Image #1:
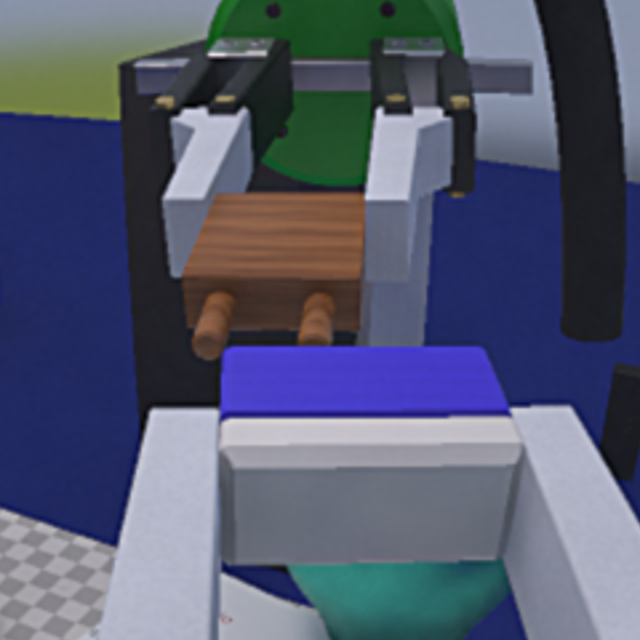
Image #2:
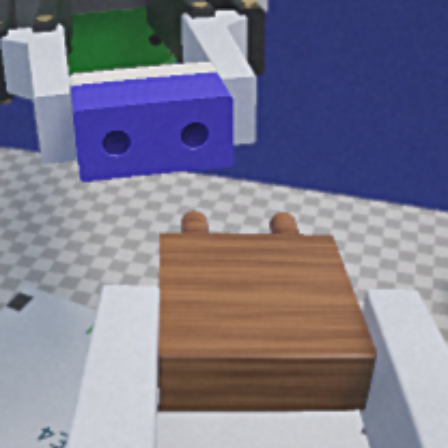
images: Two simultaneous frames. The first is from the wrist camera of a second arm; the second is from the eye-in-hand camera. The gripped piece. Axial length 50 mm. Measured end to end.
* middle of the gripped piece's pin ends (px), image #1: (260, 348)
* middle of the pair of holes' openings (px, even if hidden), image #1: (353, 404)
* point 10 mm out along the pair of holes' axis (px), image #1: (346, 367)
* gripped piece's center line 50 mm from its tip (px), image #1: (292, 217)
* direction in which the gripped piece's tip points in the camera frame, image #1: [-0.15, 0.53, -0.83]
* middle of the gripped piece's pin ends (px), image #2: (238, 221)
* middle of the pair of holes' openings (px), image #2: (155, 139)
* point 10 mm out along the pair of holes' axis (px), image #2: (162, 159)
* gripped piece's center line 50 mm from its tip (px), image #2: (266, 385)
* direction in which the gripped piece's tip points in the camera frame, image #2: [-0.02, -0.50, 0.87]
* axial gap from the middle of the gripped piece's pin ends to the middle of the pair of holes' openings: 27.2 mm
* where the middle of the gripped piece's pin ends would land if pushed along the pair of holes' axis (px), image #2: (210, 159)
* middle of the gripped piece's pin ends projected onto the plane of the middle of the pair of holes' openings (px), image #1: (262, 444)

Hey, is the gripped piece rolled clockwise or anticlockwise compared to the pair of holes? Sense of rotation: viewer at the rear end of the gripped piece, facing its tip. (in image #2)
clockwise

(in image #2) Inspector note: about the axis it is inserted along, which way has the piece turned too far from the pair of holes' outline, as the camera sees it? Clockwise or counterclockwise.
clockwise

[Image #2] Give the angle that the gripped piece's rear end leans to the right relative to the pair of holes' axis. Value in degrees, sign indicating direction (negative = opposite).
-7

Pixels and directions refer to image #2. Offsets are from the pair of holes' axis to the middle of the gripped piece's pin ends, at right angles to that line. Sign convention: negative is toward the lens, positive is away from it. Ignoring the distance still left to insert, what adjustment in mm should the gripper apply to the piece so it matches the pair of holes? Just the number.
-9.8

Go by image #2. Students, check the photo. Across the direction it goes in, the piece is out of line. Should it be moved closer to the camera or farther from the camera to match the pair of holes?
Closer

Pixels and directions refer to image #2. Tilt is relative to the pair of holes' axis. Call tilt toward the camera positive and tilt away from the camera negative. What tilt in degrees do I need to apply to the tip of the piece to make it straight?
+6°

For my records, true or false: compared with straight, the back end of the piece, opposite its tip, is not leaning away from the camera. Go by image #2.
True

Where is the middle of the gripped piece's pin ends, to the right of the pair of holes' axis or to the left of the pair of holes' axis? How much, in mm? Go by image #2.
right, 9.7 mm

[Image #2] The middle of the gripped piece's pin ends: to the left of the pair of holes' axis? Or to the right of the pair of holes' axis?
right

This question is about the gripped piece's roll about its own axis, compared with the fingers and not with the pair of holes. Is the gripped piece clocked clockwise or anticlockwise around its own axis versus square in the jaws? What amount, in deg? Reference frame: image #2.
0°

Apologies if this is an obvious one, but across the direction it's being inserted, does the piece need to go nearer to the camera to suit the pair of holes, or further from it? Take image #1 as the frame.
nearer

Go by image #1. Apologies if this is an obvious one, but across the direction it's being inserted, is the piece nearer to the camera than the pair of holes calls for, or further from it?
further
